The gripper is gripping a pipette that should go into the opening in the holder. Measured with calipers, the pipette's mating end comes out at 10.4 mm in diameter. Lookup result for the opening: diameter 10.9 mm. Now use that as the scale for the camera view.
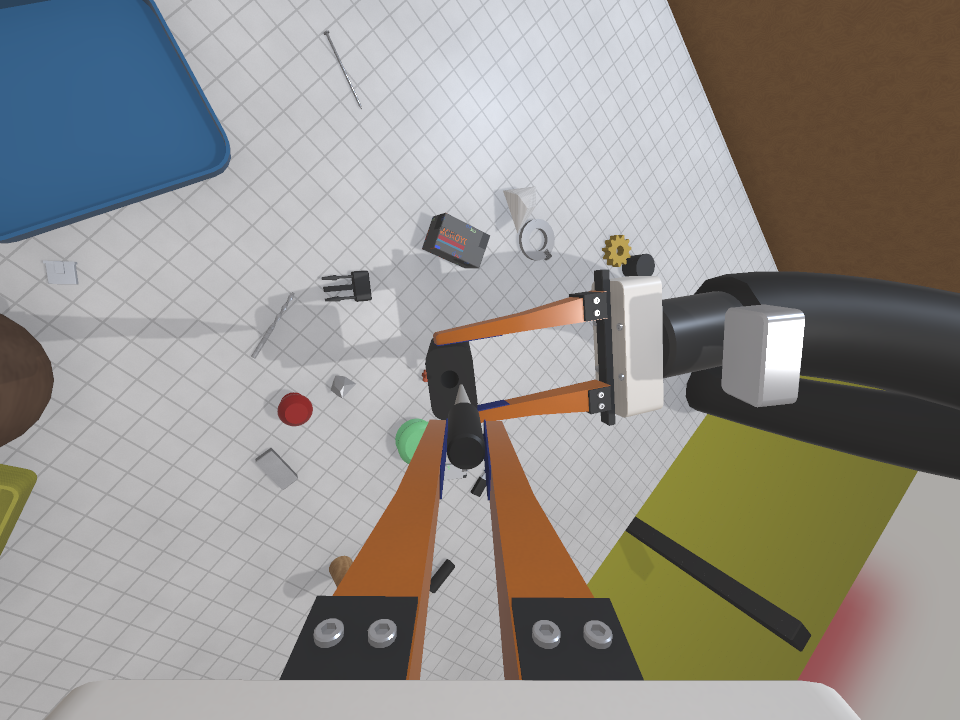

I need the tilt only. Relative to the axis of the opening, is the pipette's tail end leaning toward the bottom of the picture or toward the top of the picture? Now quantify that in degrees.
0°

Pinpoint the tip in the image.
(461, 386)

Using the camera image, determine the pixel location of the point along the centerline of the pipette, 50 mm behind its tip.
(463, 417)

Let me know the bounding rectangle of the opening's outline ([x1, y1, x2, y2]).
[440, 370, 458, 388]

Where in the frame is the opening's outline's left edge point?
(440, 379)

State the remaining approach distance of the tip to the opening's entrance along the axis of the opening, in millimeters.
Can't tell exactly from nearly end-on: probably 0 to 25 mm. A side view would settle it.
